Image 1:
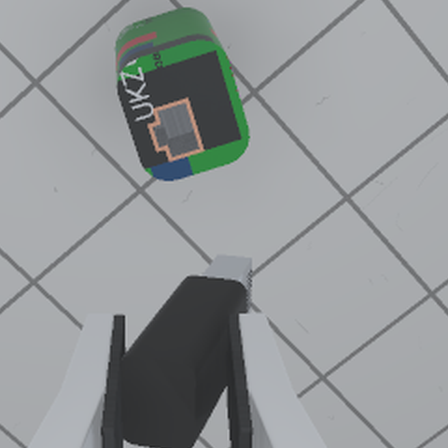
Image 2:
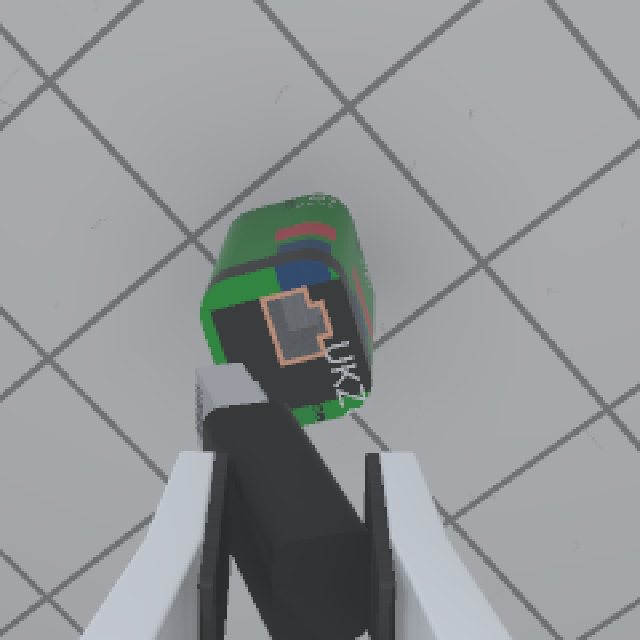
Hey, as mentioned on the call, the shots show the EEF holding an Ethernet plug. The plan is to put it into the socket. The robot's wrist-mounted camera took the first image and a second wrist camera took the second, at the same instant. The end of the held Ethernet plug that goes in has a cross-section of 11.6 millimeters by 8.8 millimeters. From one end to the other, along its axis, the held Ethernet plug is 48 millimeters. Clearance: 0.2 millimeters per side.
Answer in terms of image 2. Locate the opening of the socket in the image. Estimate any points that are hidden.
(293, 326)
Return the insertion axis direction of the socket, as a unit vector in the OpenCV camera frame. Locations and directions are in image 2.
[0.07, -0.37, 0.93]
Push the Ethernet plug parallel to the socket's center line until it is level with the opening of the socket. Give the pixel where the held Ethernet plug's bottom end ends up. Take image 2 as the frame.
(258, 262)
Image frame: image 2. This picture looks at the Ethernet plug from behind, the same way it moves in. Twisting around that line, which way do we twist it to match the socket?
Counterclockwise.
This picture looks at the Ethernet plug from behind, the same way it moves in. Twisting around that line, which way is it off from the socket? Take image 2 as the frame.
Clockwise.
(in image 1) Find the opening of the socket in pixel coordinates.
(178, 130)
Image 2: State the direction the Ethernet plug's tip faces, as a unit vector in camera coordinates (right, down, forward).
[-0.29, -0.41, 0.87]
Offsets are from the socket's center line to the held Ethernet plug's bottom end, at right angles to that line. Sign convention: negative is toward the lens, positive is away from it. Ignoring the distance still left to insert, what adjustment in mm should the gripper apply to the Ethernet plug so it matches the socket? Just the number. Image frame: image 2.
10.5
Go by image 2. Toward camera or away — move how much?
10.5 mm away from the camera.
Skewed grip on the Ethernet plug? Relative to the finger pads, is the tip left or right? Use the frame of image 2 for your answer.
left
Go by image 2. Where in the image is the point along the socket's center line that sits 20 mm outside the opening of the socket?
(285, 369)
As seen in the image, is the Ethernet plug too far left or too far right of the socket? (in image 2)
Too far left
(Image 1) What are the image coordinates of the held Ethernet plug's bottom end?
(234, 284)
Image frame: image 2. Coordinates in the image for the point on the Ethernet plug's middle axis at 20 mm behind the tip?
(256, 470)
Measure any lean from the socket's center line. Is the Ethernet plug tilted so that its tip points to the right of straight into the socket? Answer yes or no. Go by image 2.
no
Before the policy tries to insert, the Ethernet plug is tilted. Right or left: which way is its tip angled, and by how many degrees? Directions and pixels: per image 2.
Left, 21 degrees
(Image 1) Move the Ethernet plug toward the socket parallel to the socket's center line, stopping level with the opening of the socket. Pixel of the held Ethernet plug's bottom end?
(204, 177)
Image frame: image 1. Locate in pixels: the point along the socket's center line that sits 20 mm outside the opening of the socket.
(184, 156)
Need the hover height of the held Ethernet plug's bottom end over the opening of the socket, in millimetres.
61.0
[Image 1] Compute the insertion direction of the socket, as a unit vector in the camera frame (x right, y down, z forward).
[-0.06, -0.37, 0.93]
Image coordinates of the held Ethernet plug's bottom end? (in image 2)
(218, 401)
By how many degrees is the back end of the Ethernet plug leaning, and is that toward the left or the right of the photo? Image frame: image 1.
19°, toward the left.
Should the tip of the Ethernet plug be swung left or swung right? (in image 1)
It should be swung left.
